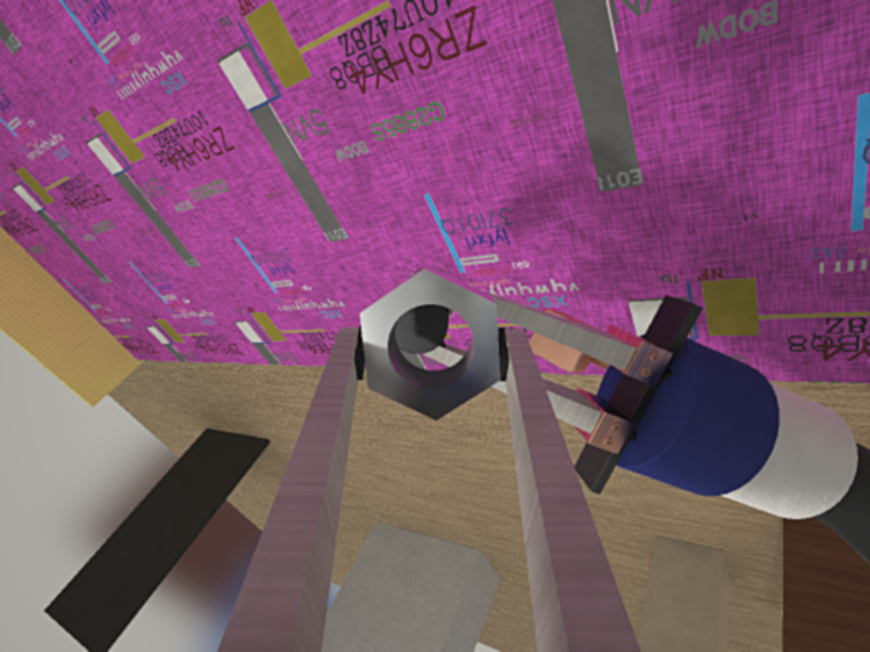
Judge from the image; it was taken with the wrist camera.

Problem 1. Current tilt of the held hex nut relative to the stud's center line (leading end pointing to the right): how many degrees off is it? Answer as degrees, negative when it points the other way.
0
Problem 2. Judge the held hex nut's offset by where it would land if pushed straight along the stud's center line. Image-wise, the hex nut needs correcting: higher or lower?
Lower
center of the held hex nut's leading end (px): (433, 333)
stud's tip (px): (417, 324)
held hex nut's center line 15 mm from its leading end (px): (431, 343)
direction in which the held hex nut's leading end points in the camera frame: [0.04, -0.20, 0.98]
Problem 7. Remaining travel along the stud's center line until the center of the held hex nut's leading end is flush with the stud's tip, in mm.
Hard to tell when looking along the axis: probably 10 to 30 mm. A side view would help.
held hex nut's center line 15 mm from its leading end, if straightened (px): (431, 342)
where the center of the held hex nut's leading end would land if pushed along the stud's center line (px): (435, 321)
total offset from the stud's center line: 6.9 mm
